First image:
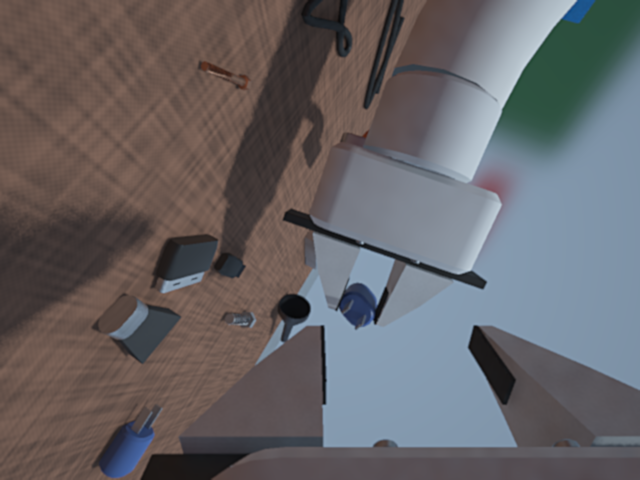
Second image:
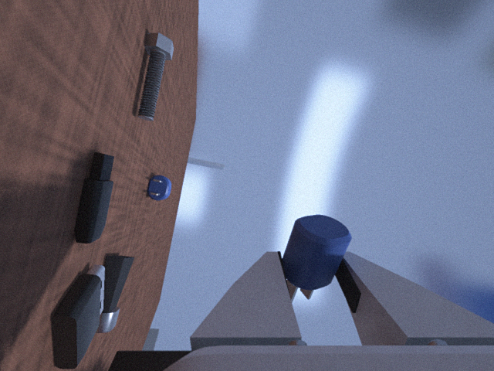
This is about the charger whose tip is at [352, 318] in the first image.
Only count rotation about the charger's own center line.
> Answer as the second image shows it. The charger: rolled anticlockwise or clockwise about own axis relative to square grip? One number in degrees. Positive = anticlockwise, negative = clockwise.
29
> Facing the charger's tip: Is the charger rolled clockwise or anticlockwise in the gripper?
Clockwise
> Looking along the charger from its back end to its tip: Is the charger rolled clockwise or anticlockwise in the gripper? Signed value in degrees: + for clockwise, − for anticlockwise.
-29
